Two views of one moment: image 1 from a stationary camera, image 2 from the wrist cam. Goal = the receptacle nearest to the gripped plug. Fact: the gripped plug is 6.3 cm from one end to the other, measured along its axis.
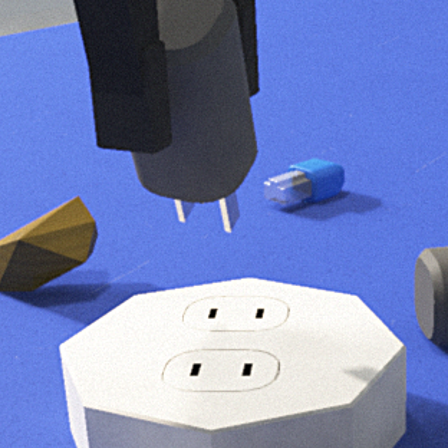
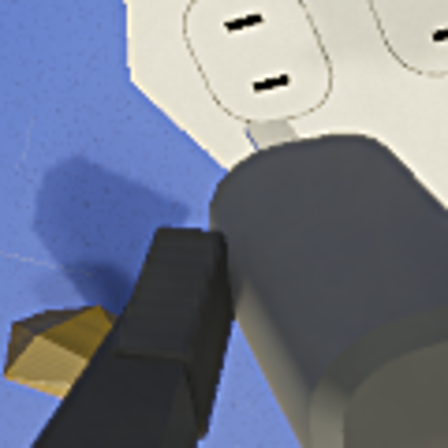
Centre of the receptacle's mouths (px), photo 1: [236, 313]
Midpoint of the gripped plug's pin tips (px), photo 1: [210, 219]
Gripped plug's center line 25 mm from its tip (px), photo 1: [194, 145]
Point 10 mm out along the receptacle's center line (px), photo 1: [234, 279]
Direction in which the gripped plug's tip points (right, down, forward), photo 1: [0.04, 0.60, 0.80]
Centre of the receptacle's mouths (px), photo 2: [257, 53]
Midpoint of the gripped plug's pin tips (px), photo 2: [267, 161]
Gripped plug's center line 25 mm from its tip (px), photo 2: [322, 244]
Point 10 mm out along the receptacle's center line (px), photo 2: [248, 82]
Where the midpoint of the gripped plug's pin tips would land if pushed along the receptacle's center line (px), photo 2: [291, 69]
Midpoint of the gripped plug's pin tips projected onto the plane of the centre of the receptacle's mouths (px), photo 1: [216, 320]
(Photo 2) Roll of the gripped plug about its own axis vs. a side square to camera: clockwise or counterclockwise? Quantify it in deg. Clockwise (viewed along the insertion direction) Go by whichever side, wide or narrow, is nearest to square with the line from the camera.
24° clockwise
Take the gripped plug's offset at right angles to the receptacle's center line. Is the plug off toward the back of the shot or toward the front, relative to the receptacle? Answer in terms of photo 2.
Toward the back
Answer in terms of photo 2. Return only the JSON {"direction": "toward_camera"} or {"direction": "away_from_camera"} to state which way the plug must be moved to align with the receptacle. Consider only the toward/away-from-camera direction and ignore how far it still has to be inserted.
{"direction": "toward_camera"}
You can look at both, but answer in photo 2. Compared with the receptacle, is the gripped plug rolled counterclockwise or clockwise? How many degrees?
19° clockwise
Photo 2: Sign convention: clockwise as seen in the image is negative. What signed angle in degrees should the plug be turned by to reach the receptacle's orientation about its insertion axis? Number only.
19
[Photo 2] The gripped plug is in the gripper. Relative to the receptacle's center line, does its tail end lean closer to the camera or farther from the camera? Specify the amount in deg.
14° closer
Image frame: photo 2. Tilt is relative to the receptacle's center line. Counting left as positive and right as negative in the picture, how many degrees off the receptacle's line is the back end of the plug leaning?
-22°
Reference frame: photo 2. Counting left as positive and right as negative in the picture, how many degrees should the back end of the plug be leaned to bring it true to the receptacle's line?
22°
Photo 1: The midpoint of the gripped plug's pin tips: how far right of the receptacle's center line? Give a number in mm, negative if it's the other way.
-5.3
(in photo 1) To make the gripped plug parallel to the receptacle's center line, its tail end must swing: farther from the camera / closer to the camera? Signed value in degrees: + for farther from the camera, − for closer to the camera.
25
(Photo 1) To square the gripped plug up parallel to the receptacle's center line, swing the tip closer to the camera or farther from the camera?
Closer
